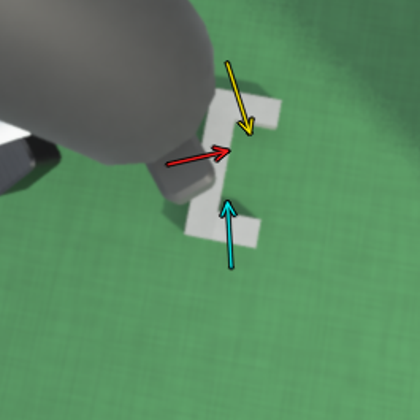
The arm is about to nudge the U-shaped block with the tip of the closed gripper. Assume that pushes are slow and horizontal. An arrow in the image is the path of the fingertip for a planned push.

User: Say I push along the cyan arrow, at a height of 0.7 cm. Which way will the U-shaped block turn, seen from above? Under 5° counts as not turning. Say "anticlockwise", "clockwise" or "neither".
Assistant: neither

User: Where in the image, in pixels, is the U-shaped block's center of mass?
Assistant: [225, 165]

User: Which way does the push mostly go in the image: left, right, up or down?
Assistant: up
